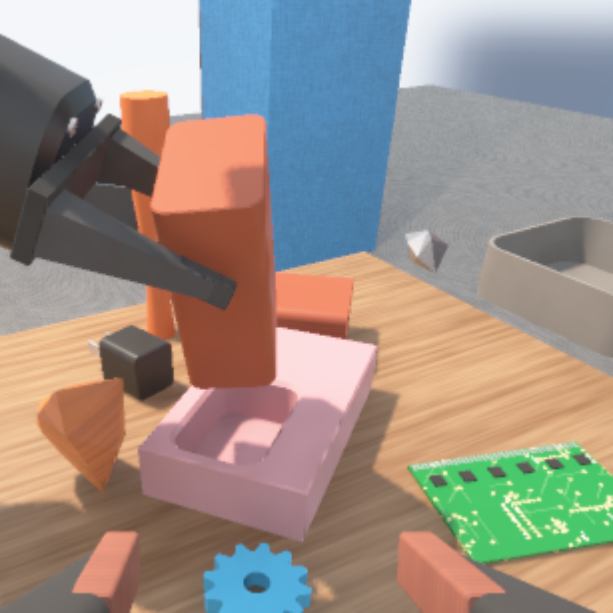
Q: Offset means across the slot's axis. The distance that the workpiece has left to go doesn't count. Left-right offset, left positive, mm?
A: 2 mm

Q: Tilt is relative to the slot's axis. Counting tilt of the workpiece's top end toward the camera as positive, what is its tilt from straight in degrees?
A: 14°

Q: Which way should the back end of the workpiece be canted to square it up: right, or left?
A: It should be canted right.

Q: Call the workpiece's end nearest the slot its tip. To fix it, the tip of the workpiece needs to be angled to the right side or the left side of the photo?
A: It needs to be angled to the left side.

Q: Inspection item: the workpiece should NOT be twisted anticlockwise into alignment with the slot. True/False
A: True
